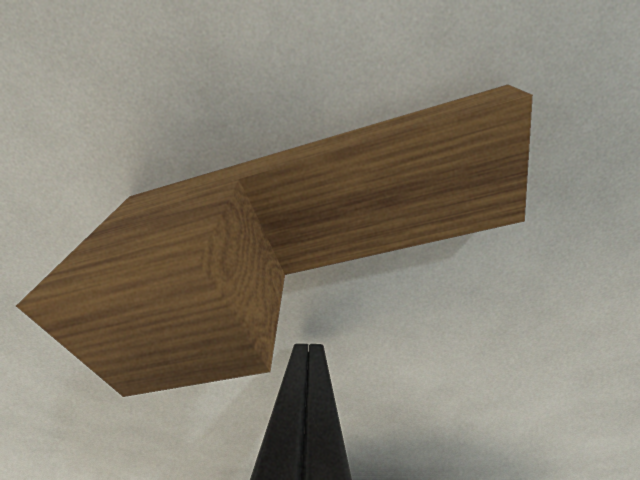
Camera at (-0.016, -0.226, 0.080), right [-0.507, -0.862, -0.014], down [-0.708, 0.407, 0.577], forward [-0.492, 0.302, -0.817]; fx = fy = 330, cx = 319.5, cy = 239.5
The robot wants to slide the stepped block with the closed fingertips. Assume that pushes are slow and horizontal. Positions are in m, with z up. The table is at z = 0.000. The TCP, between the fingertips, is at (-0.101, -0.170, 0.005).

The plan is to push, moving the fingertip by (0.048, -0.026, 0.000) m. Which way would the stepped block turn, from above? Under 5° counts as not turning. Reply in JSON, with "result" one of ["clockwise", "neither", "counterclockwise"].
{"result": "counterclockwise"}
